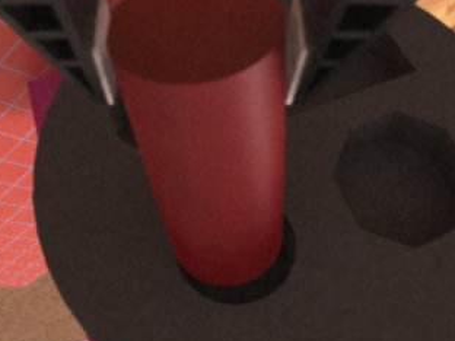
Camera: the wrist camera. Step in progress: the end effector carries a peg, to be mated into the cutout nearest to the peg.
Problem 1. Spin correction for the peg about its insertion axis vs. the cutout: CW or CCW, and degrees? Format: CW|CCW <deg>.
CCW 20

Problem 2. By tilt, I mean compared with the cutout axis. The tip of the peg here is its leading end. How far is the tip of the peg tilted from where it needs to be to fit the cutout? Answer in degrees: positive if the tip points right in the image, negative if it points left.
+5°

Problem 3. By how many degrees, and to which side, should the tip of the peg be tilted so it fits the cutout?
5° to the left

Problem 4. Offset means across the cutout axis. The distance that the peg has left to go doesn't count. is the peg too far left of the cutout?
yes

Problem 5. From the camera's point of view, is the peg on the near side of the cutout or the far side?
The far side.

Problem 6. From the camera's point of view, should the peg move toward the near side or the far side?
Toward the near side.

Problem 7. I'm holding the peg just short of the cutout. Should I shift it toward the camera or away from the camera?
I should shift it toward the camera.

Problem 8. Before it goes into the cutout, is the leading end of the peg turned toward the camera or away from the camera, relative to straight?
toward

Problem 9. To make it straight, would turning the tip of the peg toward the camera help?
No

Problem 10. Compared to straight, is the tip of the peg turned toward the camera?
Yes
